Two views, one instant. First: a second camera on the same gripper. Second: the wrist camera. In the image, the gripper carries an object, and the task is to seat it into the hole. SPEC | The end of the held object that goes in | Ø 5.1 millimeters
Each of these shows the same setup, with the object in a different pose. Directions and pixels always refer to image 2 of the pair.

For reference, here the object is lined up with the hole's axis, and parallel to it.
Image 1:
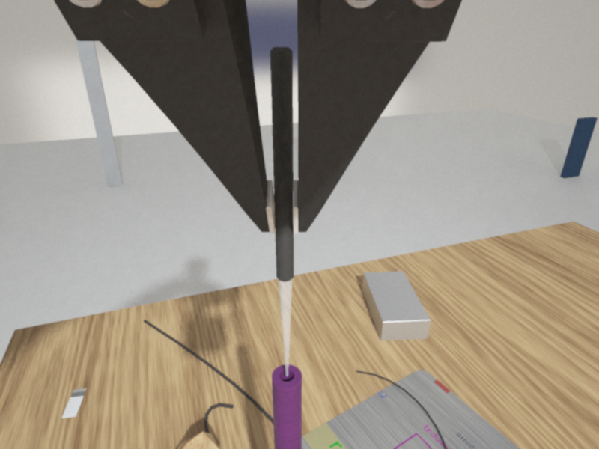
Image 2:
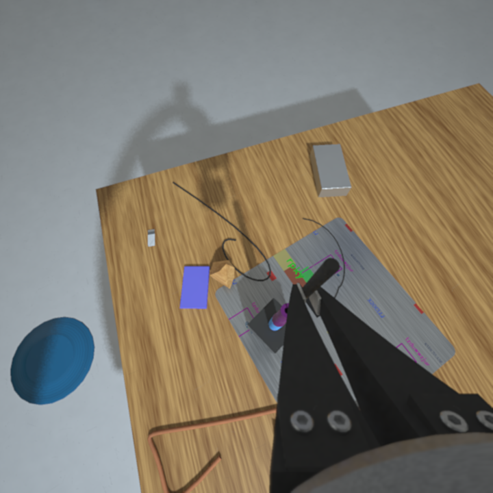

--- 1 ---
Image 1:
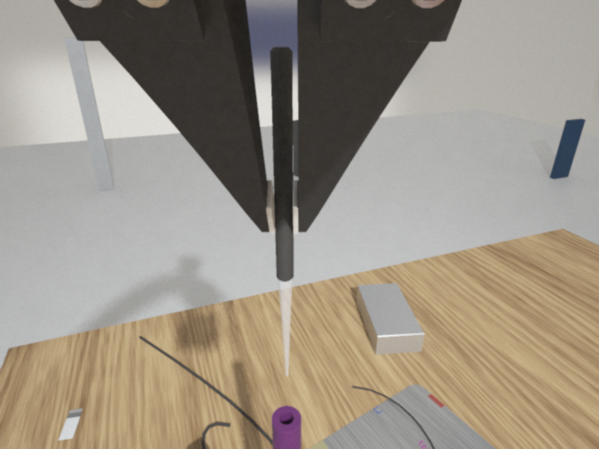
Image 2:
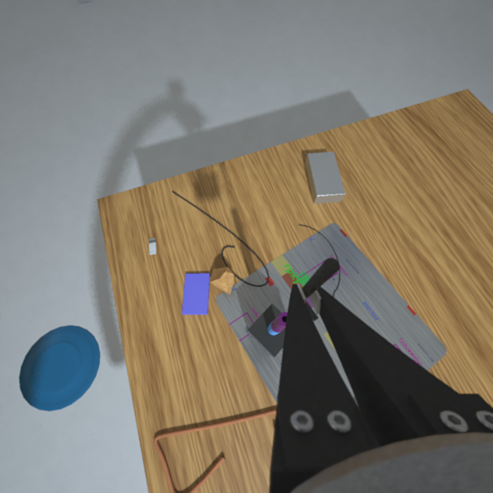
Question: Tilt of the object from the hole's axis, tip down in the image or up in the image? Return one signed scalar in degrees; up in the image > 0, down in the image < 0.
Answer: 0.0

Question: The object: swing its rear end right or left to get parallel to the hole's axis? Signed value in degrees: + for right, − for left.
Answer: 0.0

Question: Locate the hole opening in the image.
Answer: (285, 318)

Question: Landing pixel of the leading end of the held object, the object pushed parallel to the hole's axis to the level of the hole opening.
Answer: (285, 313)

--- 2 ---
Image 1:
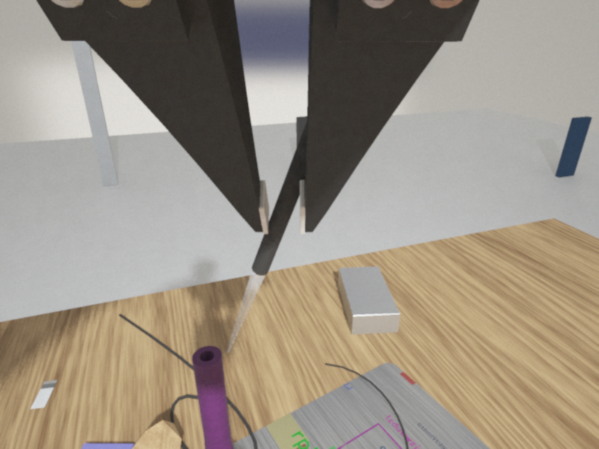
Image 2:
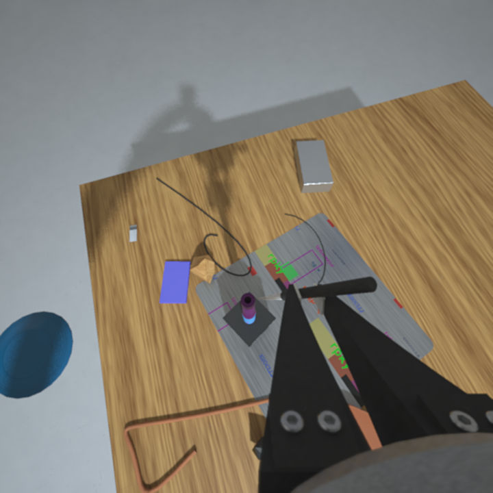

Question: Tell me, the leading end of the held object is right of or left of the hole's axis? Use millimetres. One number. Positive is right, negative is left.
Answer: +9

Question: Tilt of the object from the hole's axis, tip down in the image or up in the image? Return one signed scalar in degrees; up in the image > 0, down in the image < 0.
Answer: +7.2

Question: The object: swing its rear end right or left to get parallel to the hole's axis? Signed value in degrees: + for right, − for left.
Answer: -19.6

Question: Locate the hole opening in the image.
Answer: (247, 300)

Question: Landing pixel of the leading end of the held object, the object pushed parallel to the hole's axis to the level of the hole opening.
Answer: (258, 299)
